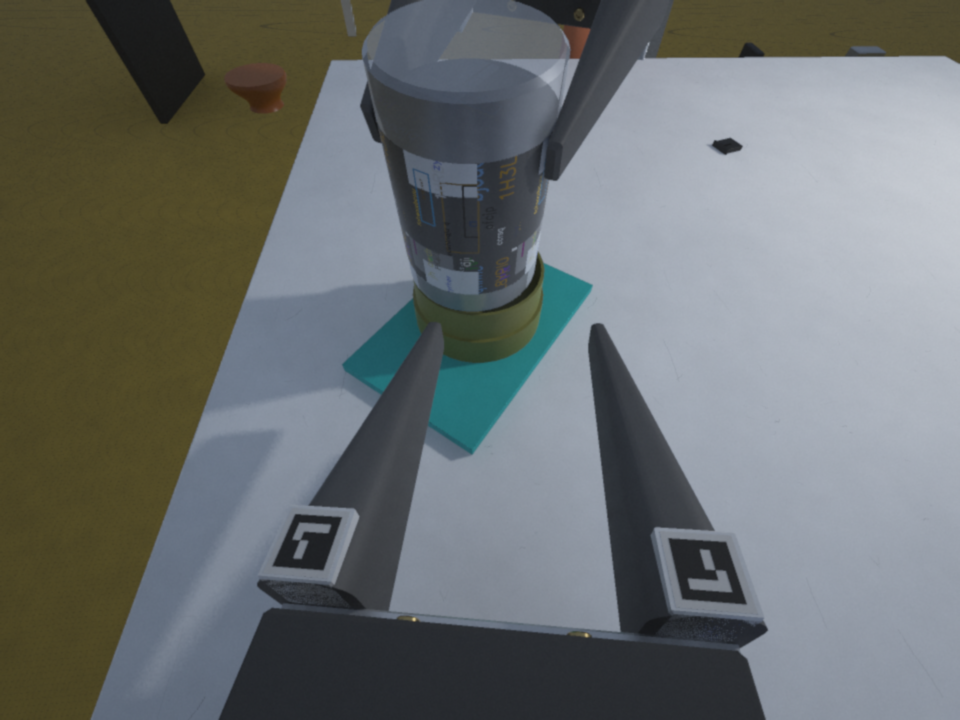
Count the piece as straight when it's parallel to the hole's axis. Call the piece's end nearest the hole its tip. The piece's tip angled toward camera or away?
away

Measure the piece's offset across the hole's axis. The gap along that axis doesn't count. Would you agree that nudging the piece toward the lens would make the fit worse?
Yes

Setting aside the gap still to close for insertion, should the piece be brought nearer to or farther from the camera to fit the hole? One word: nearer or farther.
farther

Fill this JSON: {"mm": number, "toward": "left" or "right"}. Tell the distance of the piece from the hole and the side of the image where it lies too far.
{"mm": 3.0, "toward": "left"}
